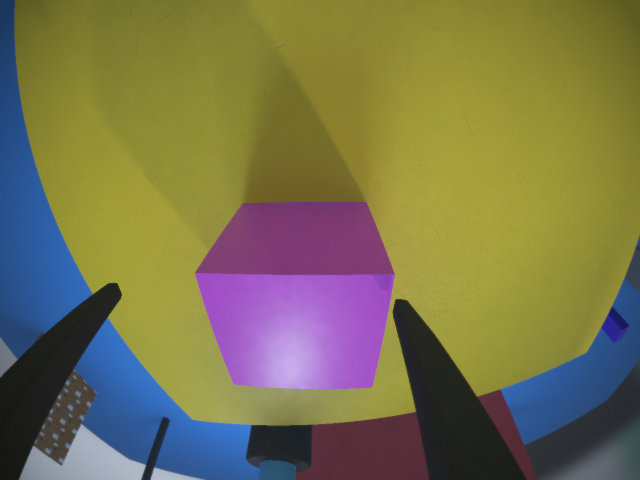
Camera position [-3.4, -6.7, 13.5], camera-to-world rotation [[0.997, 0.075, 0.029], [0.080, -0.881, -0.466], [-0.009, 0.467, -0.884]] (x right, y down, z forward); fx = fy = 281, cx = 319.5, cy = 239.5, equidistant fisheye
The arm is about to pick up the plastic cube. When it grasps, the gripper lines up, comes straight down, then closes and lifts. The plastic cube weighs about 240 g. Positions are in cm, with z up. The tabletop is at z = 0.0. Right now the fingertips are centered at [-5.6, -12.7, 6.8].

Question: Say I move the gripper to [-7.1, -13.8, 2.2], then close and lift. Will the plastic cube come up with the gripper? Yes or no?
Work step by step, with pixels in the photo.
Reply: Open fingertips: [149, 250] and [338, 257]
Their height above the table: 2.2 cm
Way in: a finger hits the plastic cube at [343, 325].
Answer: No
